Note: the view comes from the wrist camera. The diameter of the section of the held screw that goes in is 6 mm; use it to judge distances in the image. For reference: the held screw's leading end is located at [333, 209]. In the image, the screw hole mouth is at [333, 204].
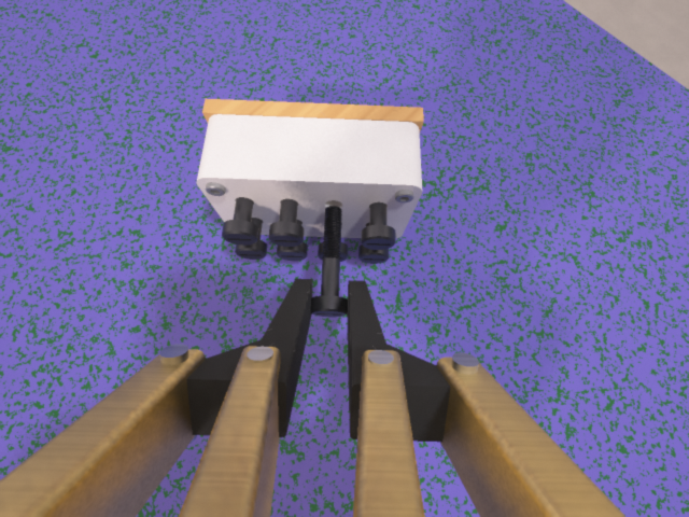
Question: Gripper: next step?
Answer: It's lined up and straight, so slide it straight in.
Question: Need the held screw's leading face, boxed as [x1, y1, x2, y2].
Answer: [325, 205, 341, 213]
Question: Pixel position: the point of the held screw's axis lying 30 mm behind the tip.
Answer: [329, 295]
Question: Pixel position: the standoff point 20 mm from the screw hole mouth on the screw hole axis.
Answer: [331, 260]
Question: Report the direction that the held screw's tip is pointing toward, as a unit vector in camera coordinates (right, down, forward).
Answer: [0.03, -0.94, 0.33]
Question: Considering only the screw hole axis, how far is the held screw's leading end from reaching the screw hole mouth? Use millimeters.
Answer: 2 mm
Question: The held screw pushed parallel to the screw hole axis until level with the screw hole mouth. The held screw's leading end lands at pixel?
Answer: [333, 204]
